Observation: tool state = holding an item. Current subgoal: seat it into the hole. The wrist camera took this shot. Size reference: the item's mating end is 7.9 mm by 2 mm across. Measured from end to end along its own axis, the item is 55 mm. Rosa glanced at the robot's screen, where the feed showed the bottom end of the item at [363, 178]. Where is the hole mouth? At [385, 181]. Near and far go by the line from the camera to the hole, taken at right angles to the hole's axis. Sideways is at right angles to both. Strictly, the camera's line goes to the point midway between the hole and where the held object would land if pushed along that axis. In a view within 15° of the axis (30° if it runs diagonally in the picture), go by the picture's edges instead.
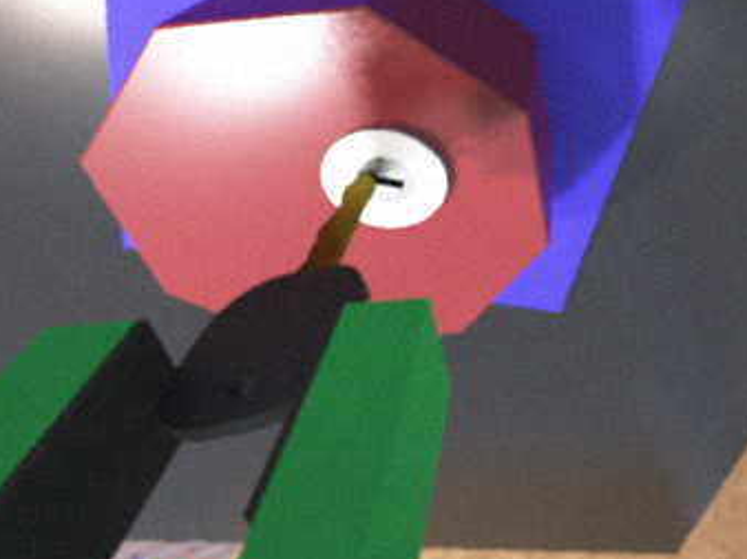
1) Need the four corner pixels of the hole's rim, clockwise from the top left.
[366, 173], [405, 180], [403, 189], [364, 182]

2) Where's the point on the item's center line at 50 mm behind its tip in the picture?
[246, 392]

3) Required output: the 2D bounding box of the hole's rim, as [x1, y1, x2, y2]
[364, 173, 405, 189]

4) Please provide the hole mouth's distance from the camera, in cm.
13.6 cm

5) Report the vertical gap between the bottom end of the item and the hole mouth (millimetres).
0.4 mm

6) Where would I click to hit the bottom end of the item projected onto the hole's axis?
[384, 182]

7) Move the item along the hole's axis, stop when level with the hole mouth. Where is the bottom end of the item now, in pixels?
[363, 177]

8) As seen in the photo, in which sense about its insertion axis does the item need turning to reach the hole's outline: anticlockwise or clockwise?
clockwise

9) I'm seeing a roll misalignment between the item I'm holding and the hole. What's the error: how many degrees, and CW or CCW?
29° CCW

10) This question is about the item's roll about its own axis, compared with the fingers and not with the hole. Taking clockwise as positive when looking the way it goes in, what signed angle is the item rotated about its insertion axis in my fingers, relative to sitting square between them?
-10°

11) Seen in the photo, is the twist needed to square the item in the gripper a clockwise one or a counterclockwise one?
It's a clockwise twist.
